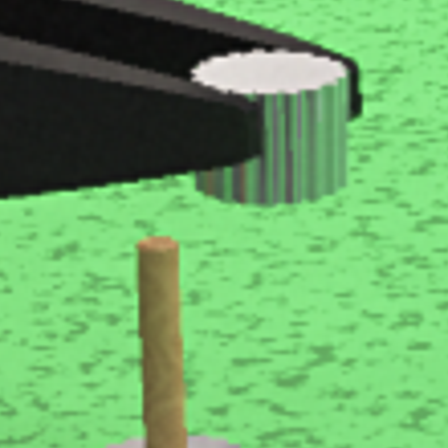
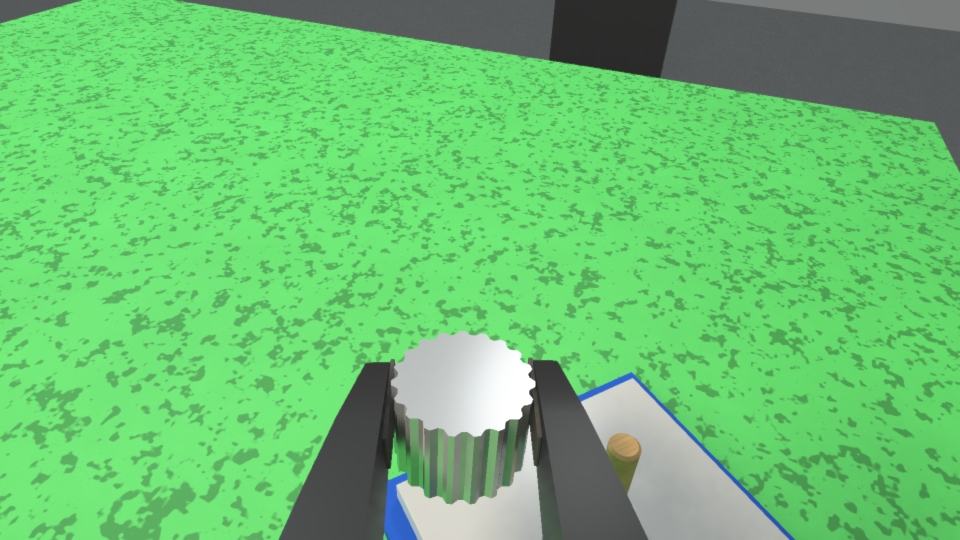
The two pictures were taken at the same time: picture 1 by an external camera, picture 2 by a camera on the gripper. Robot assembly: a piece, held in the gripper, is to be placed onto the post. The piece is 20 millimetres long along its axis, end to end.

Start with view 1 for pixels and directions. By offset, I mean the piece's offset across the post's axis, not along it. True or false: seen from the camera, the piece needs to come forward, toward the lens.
True
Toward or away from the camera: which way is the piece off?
Away from the camera
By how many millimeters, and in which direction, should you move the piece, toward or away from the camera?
28.9 mm toward the camera
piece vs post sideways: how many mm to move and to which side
19.6 mm, left
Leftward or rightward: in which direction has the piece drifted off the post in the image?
Rightward
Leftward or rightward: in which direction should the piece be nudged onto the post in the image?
Leftward
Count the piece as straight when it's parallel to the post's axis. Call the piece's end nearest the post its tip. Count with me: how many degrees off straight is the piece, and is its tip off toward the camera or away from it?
2 degrees, away from the camera.
